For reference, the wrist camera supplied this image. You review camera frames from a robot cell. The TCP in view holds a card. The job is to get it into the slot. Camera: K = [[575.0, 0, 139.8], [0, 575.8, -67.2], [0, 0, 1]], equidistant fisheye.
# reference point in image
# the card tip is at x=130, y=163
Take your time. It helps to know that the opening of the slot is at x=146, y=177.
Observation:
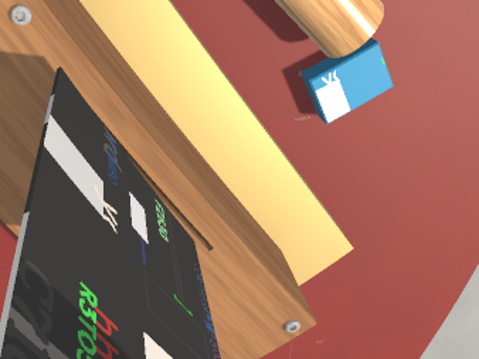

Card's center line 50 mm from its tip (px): x=143, y=331
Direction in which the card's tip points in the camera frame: [-0.05, -0.14, 0.99]
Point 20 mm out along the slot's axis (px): x=154, y=226
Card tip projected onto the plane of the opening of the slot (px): x=129, y=155
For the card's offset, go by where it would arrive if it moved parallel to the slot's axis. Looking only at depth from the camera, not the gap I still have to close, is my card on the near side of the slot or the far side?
It's on the near side.
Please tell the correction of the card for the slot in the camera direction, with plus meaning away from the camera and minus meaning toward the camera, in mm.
+6 mm
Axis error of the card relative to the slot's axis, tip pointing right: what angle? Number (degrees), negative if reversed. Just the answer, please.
1.1
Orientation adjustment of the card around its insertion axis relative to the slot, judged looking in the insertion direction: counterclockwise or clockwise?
counterclockwise
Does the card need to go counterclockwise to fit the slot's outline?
Yes
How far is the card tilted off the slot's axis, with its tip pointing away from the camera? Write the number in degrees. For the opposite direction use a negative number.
-2.5
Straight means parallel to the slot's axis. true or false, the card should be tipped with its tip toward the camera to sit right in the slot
false
